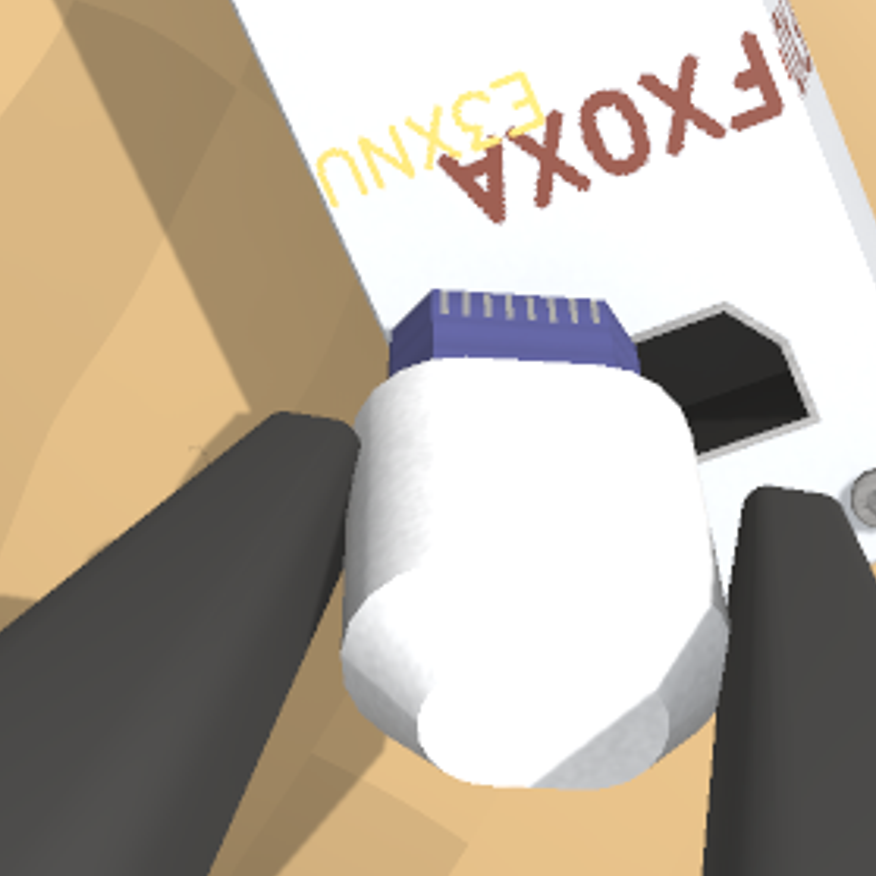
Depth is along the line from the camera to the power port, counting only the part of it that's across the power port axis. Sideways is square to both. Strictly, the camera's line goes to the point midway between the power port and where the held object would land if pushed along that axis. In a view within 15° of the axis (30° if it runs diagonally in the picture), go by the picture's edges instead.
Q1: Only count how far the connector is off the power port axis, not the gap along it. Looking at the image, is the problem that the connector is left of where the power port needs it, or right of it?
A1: It's left of it.

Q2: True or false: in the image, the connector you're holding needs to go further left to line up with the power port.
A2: False

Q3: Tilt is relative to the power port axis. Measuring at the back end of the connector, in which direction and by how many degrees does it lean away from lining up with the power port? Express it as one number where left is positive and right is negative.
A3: -16°

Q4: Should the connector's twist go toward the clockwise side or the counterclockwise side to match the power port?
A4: counterclockwise

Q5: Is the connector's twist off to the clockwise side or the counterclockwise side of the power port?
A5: clockwise

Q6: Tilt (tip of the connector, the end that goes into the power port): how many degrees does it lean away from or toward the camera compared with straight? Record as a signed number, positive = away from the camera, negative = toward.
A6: -8°

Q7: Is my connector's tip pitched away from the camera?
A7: No.

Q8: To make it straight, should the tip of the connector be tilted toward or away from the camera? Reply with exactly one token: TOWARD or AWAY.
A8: AWAY
